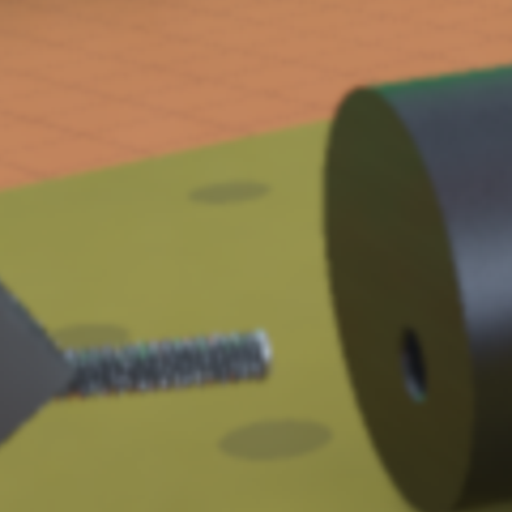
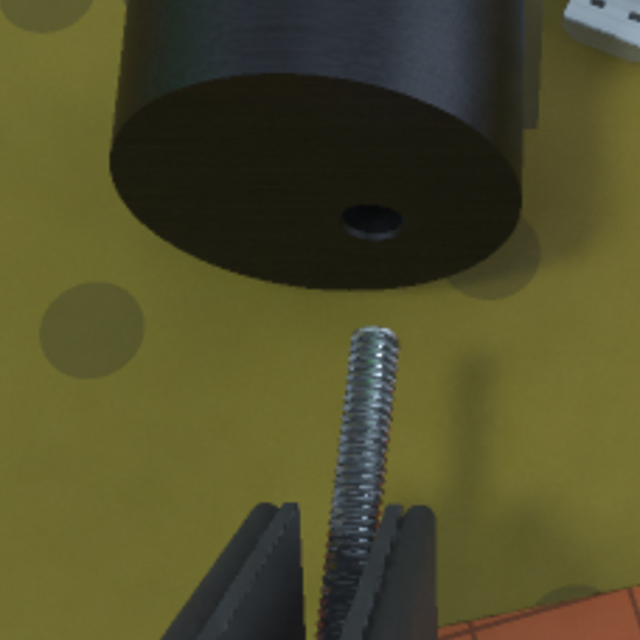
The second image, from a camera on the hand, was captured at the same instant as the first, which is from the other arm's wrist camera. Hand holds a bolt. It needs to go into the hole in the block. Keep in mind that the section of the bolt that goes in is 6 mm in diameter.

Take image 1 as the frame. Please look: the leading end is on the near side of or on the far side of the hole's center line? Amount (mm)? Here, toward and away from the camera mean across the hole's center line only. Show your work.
Image 1: leading end at (264, 355), hole at (413, 362)
Image 2: leading end at (376, 337), hole at (371, 222)
Let g be the gap along the axis, d the offset away from image 1's camera, and s the offset downward in image 1
s ≈ -3.8 mm
In image 1 it looks 15.8 mm out along the axis: 0.95 g + 0.31 d = 15.8
In image 2 it looks 1.2 mm across the axis (right is positive): -0.89 d + 0.45 s = 1.2
Solving: g = 17.7 mm, d = -3.3 mm
=> Near side, 3.3 mm
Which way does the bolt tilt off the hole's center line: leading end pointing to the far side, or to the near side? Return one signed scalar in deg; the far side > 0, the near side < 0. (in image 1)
-2
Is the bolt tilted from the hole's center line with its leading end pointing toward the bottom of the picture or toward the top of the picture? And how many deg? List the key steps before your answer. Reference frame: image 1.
Leading end at (264, 355)
20 mm back along its center line: (82, 373)
If it were straight, that would be at (85, 389)
The difference has a component of 15.6 px toward the top of the picture
At about 9.52 px/mm, that's 15.6 / 9.52 = 1.6 mm
Its tail end leans asin(1.6 / 20) = 5° that way, so its leading end points toward the bottom of the picture
=> Down, 5 deg
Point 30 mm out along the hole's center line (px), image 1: (156, 411)
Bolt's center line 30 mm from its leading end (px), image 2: (347, 580)
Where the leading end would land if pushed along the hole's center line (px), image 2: (382, 203)
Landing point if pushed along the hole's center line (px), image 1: (415, 327)
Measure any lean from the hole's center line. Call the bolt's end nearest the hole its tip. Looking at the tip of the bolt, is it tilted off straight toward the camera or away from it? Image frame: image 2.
Away
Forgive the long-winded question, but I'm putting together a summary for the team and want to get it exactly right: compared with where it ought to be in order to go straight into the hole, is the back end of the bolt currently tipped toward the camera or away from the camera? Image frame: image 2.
Toward
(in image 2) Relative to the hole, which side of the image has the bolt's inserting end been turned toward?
Right
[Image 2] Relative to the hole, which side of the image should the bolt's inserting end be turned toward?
Left
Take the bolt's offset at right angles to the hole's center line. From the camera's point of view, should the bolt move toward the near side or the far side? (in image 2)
Toward the far side.
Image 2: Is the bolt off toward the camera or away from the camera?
toward the camera
